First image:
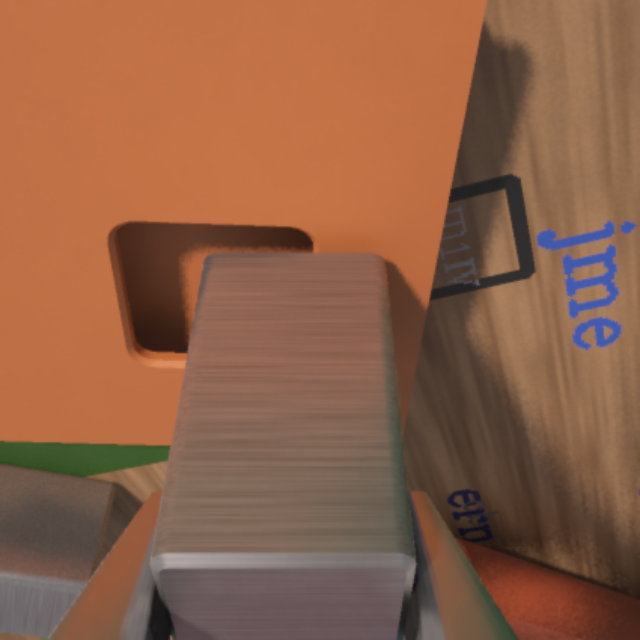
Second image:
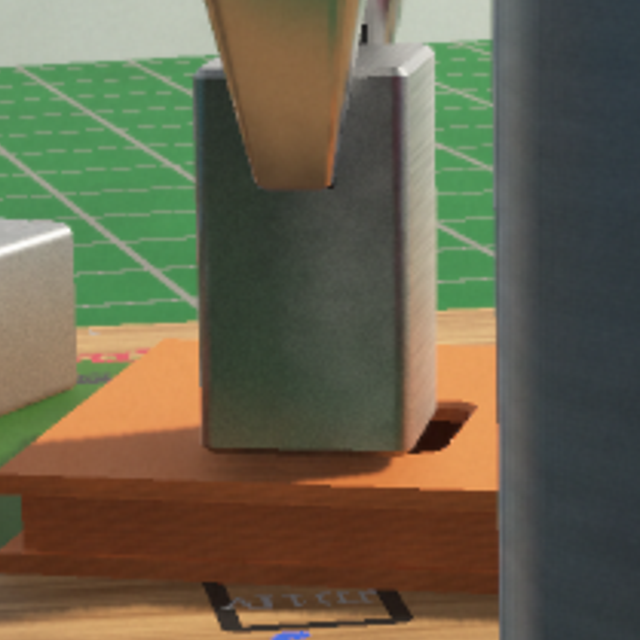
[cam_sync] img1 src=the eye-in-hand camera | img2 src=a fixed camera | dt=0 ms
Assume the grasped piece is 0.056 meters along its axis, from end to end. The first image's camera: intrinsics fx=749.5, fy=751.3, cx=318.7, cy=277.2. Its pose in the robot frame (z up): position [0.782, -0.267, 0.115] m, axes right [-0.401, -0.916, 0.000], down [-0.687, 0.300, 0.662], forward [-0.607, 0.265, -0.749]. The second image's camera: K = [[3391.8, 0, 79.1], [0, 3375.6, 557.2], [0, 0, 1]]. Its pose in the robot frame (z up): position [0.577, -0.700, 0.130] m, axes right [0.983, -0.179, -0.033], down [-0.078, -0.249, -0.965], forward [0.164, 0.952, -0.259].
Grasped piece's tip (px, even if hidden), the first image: (296, 314)
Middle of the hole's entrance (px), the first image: (217, 302)
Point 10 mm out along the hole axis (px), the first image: (211, 342)
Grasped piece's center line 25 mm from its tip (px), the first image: (292, 425)
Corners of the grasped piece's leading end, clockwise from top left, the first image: (210, 253), (378, 253), (370, 366), (224, 366)
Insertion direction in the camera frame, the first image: [0.00, -0.66, 0.75]
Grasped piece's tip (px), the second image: (321, 433)
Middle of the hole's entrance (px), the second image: (344, 423)
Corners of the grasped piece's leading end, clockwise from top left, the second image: (244, 410), (430, 413), (403, 457), (207, 453)
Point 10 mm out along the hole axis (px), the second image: (343, 359)
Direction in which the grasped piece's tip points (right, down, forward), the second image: [0.03, 0.97, 0.26]
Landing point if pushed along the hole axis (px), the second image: (321, 445)
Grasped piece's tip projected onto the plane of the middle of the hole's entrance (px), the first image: (296, 307)

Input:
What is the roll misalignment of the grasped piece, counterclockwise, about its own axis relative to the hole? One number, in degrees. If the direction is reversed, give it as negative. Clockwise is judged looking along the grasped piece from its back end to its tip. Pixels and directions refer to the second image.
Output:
2.5

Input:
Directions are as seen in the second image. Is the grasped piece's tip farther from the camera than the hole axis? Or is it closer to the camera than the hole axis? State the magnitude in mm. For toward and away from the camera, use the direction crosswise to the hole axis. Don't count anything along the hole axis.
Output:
14.1 mm closer

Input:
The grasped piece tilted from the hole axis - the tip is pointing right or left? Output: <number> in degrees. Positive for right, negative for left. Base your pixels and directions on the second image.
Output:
0.0

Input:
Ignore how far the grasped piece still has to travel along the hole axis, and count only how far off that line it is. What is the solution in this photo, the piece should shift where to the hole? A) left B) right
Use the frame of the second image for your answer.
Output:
B

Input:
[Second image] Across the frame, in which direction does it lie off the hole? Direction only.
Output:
left
